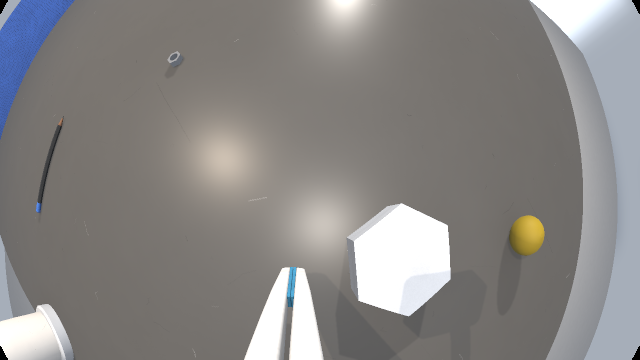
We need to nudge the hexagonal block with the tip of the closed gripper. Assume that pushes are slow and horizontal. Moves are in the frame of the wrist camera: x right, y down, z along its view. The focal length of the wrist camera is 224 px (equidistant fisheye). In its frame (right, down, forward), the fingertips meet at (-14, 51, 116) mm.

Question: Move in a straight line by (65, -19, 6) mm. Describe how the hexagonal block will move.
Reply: It slides, and turns clockwise by about 20° (seen from above).
